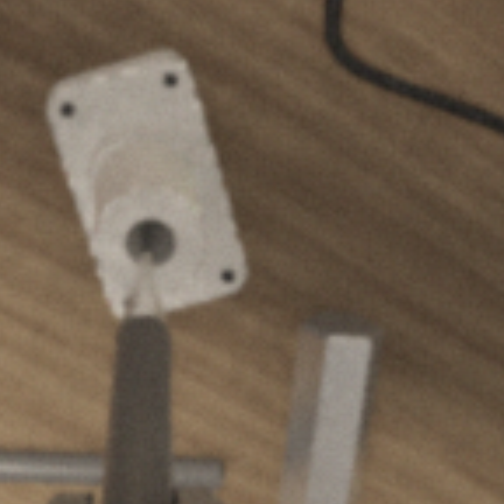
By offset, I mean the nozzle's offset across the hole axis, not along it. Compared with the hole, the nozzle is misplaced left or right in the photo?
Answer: Left
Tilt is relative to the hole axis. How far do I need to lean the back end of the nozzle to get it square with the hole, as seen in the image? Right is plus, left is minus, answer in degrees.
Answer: 2°
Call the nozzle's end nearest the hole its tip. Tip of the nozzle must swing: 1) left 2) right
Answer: 1
